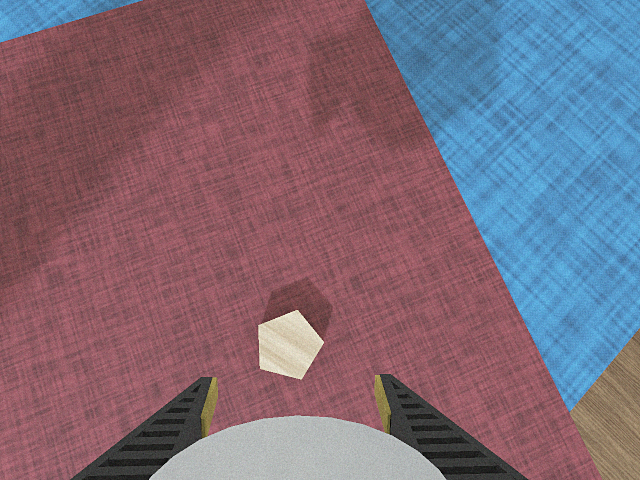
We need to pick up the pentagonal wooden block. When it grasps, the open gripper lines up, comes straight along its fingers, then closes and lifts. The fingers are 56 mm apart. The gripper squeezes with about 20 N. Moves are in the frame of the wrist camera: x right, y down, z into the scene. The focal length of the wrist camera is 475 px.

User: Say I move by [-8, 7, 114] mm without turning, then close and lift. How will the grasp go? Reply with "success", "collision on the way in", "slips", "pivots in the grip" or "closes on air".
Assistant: success
